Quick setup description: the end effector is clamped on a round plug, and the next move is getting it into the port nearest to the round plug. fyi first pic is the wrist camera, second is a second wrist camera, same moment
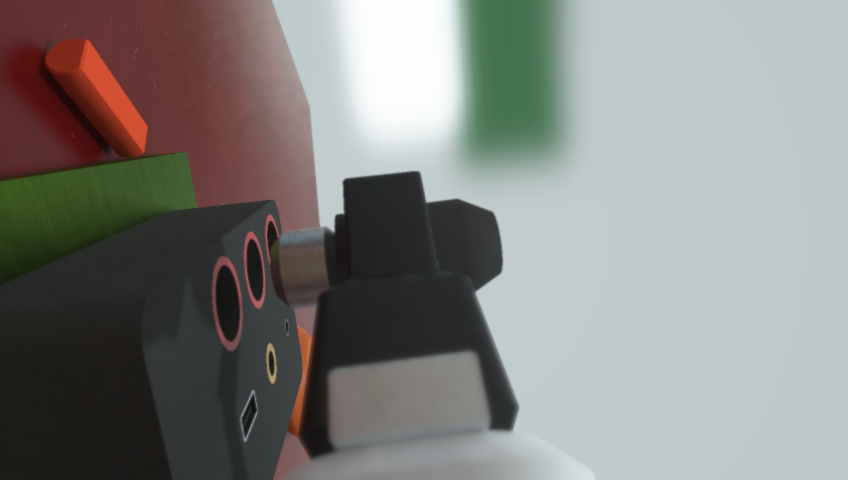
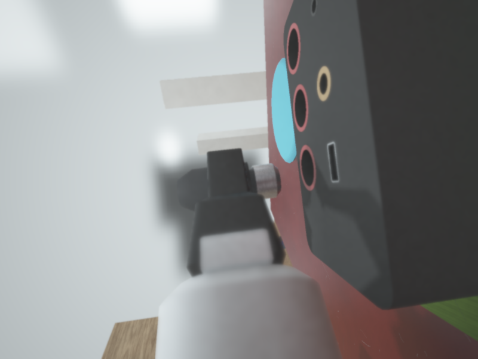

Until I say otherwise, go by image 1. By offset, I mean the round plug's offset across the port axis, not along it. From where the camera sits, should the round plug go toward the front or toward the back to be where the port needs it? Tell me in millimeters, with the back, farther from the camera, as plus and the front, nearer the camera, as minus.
+6 mm
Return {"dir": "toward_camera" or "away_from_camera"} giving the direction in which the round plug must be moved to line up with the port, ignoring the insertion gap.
{"dir": "away_from_camera"}
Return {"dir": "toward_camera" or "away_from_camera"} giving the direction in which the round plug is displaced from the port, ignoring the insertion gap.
{"dir": "toward_camera"}
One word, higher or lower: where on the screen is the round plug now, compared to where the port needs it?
higher
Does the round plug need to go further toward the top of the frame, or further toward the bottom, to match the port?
Further toward the bottom
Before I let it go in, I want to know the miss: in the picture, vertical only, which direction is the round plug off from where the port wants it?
Up
